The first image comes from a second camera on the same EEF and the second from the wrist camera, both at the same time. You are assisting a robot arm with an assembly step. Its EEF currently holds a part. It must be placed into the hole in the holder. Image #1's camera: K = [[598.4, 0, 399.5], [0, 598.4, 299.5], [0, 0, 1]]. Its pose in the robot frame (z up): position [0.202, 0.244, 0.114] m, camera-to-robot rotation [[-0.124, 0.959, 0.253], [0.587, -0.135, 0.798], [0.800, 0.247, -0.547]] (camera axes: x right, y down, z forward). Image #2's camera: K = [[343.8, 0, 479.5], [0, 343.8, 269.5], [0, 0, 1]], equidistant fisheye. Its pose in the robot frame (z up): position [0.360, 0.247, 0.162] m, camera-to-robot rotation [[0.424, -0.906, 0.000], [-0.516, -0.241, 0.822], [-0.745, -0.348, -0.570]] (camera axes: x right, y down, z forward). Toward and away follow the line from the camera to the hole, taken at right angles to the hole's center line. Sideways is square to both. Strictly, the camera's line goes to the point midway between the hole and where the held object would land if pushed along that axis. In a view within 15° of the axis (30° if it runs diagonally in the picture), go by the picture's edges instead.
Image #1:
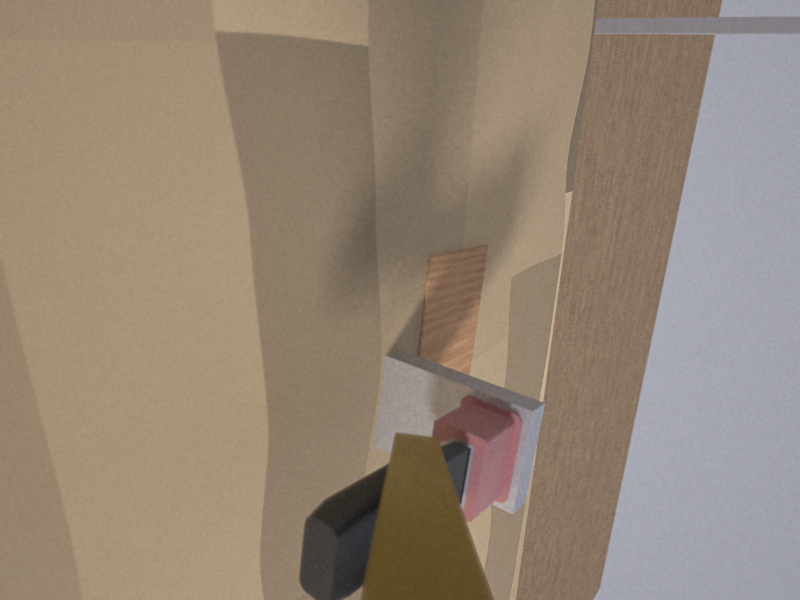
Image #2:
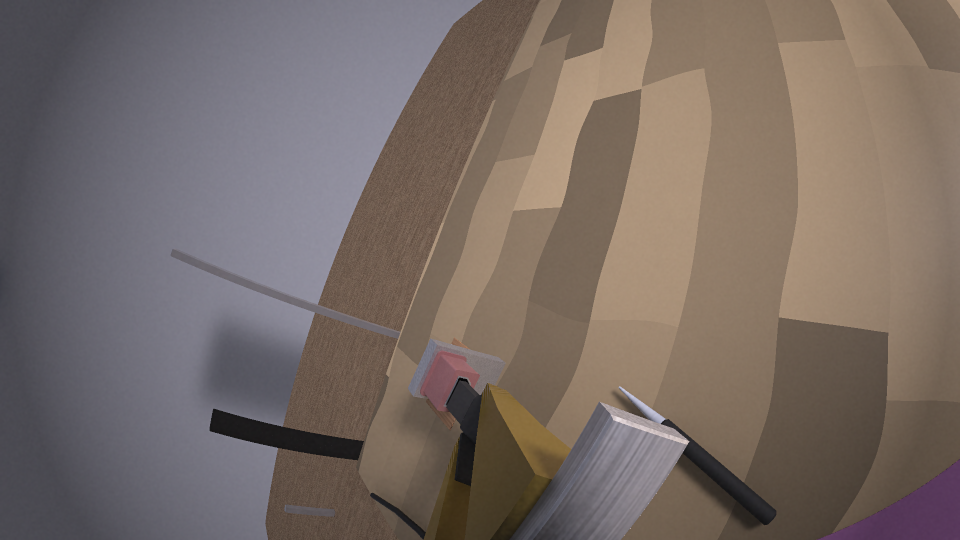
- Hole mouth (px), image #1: (453, 470)
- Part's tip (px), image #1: (452, 469)
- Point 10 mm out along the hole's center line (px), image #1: (434, 483)
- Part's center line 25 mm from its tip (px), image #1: (401, 504)
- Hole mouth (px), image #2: (458, 392)
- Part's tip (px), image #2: (458, 394)
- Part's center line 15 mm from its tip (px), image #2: (472, 409)
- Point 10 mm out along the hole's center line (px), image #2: (467, 402)
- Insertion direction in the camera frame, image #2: [-0.52, -0.24, 0.82]
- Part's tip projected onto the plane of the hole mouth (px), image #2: (457, 393)
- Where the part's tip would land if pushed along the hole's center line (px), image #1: (454, 468)
